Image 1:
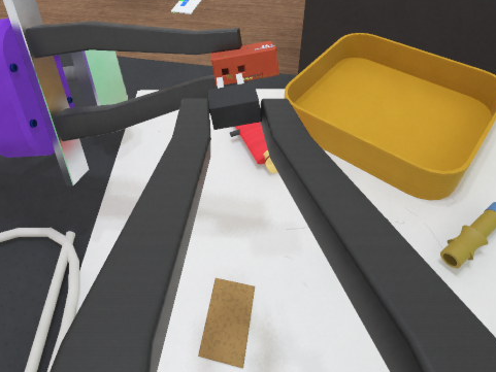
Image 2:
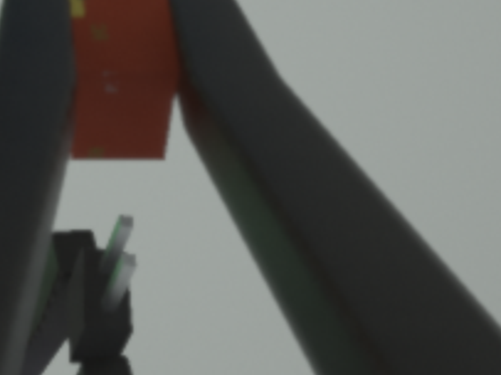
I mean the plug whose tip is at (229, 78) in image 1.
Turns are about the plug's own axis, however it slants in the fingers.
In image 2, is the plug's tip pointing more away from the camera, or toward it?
toward
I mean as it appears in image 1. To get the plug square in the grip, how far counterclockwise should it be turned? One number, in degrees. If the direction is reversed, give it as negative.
-12
